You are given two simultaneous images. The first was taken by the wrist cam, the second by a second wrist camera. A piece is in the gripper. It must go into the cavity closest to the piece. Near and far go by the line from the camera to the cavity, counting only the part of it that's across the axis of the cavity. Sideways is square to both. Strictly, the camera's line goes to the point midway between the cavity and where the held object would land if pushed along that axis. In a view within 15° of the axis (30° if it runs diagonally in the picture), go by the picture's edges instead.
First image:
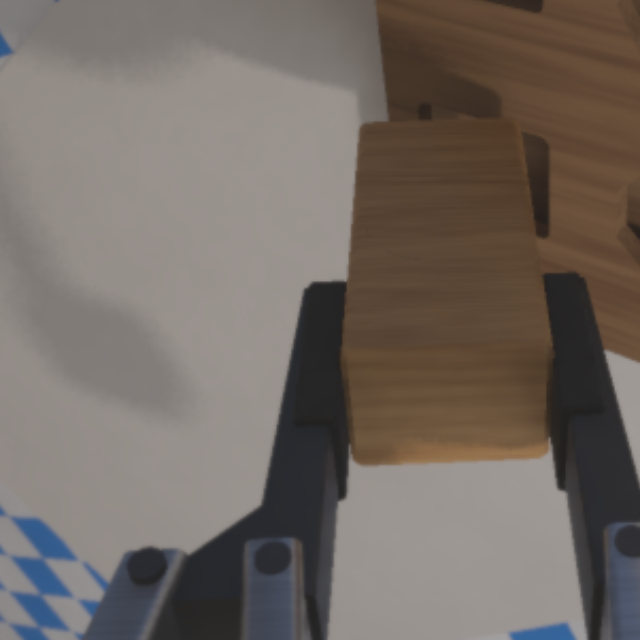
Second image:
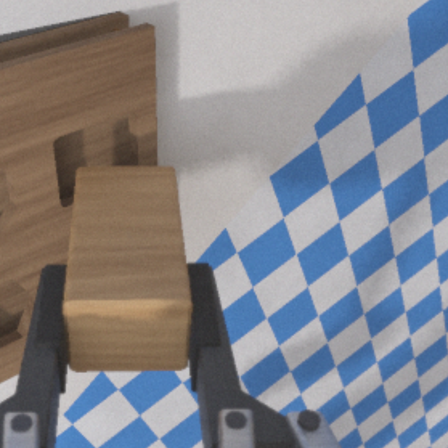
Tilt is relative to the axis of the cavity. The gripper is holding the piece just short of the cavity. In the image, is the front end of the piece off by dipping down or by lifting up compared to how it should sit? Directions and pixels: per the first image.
up
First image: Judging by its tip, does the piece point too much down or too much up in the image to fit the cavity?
up
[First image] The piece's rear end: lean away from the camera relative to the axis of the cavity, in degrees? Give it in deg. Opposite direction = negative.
-25
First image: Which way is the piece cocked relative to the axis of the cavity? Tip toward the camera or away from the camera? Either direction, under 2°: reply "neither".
away
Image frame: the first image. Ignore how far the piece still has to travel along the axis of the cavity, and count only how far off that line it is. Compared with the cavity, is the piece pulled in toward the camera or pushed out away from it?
Pulled in
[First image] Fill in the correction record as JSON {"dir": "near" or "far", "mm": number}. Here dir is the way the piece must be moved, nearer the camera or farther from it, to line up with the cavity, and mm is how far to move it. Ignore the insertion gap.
{"dir": "far", "mm": 6}
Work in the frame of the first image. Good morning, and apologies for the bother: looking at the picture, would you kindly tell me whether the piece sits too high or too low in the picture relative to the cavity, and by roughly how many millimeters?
Too high, by 6 mm
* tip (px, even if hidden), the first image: (441, 171)
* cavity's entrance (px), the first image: (483, 171)
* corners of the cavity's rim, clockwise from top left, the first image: (417, 100), (549, 139), (550, 241), (426, 199)
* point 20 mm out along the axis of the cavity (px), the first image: (431, 221)
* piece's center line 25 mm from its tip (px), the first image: (443, 248)
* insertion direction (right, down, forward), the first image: [0.53, -0.53, 0.66]
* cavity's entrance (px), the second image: (98, 160)
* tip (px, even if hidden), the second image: (126, 198)
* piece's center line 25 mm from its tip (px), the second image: (126, 244)
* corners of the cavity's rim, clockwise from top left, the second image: (52, 139), (136, 110), (139, 178), (61, 209)
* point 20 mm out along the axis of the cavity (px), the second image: (133, 184)
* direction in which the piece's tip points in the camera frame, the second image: [-0.02, -0.62, 0.78]
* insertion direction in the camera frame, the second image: [-0.58, -0.48, 0.65]
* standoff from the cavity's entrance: 14 mm
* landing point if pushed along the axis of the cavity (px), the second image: (102, 180)
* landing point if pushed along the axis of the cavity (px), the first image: (479, 137)
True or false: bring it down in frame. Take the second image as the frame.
False
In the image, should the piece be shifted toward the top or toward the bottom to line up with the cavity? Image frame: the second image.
Toward the top
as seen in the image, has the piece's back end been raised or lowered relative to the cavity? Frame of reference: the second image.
it's been lowered.
